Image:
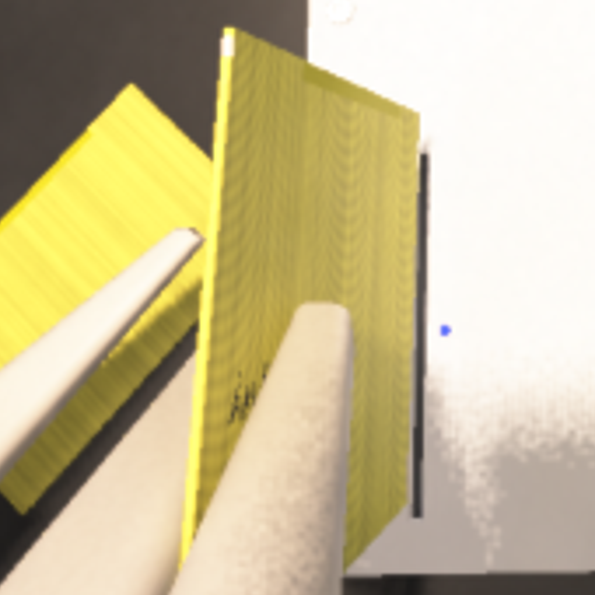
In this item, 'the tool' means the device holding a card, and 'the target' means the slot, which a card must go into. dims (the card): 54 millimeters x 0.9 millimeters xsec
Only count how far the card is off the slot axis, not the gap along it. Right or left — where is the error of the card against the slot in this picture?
Right
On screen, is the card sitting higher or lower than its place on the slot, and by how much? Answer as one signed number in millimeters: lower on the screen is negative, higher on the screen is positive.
+6.7 mm
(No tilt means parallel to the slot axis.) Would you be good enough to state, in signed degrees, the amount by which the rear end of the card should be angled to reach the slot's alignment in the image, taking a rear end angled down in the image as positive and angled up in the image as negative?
+3°
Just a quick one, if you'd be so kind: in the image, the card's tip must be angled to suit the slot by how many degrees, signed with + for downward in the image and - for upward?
-3°
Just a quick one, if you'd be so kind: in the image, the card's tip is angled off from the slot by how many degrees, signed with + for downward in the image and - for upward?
+3°
